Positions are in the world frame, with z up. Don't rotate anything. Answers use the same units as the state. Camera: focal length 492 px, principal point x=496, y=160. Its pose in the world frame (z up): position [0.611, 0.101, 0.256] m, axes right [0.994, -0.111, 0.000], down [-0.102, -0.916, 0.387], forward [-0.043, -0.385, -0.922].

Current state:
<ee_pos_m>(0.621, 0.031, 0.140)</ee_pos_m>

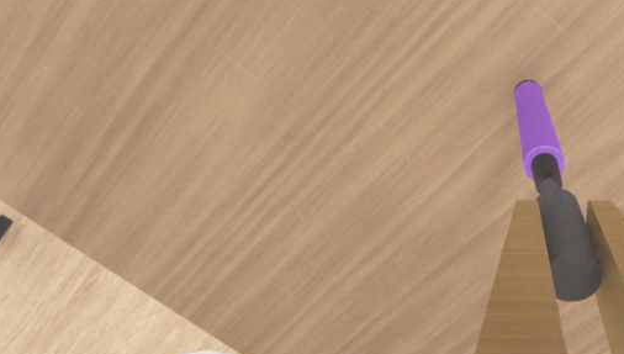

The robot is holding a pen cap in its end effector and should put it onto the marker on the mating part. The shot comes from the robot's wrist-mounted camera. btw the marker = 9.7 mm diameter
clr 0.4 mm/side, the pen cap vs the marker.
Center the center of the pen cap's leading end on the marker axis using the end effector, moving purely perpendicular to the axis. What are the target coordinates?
(0.621, 0.031, 0.140)
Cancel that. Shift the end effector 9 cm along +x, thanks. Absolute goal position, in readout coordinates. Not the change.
(0.711, 0.031, 0.140)
